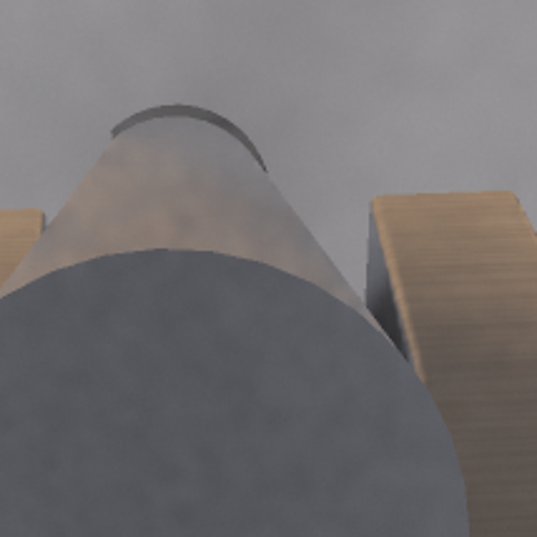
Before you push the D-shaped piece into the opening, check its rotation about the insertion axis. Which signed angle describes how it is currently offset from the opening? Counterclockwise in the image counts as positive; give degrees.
-5°

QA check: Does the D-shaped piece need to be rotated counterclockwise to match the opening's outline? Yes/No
Yes

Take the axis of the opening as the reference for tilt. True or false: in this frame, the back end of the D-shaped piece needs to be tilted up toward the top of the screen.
False

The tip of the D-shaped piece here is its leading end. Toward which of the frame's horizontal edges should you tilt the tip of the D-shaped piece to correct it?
Toward the top edge
